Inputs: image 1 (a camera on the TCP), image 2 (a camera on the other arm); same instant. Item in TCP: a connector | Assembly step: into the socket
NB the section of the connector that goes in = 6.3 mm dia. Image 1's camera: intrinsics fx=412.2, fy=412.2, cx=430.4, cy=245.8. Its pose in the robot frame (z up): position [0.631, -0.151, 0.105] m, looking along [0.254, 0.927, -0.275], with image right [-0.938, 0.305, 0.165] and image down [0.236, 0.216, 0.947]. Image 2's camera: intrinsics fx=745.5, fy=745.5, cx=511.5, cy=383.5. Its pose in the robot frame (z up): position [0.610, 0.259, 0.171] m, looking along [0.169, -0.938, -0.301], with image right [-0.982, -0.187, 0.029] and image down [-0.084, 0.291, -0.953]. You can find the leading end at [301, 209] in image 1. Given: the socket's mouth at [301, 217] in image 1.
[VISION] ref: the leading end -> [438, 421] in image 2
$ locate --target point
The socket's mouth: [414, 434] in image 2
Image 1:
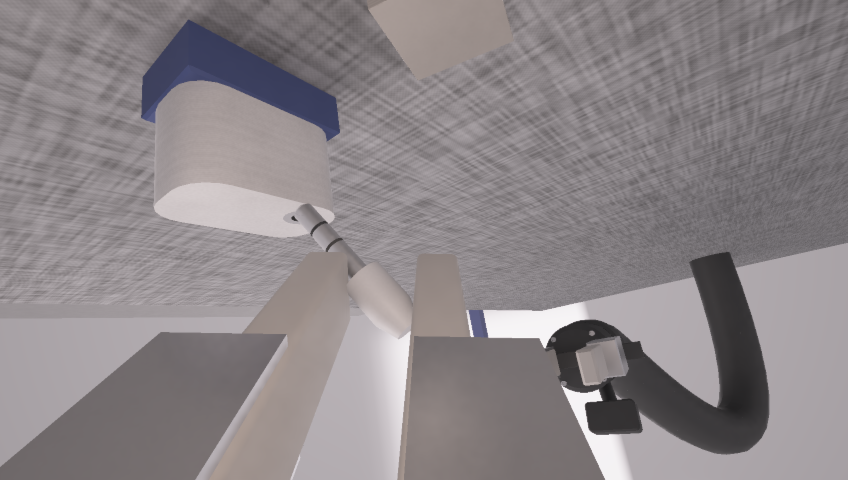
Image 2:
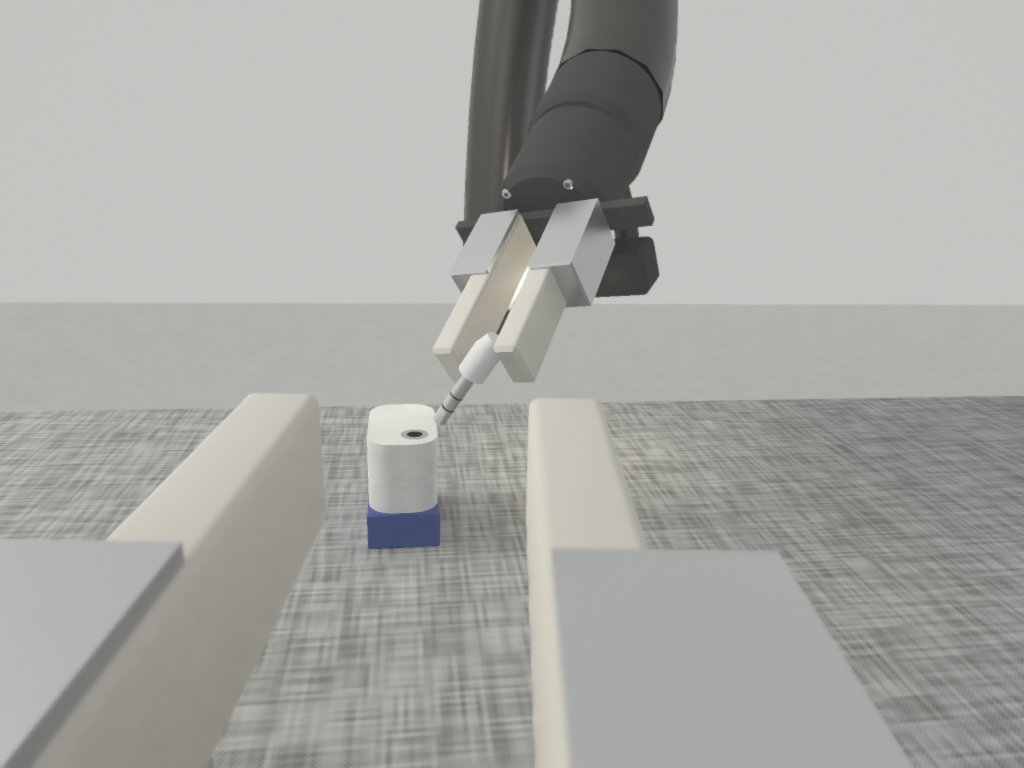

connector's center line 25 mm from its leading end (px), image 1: [351, 265]
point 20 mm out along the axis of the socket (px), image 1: [306, 273]
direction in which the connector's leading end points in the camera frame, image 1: [-0.68, -0.69, 0.26]
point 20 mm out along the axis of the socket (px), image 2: [414, 391]
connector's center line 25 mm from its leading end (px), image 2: [465, 382]
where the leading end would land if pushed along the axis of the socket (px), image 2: [438, 427]
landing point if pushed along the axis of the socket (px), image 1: [300, 201]

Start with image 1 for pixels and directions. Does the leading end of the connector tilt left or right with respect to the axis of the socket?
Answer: left

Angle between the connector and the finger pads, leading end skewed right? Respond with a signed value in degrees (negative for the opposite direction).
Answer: -44

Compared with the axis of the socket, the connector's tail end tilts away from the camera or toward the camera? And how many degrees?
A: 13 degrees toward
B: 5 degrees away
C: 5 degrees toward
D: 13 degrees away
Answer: A

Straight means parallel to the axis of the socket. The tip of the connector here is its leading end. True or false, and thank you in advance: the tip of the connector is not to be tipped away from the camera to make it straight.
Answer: True

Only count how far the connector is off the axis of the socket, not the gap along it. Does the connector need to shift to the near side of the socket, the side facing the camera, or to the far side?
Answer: far

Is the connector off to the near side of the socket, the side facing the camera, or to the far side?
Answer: near

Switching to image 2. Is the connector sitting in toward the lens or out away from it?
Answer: out

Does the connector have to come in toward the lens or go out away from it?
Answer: in
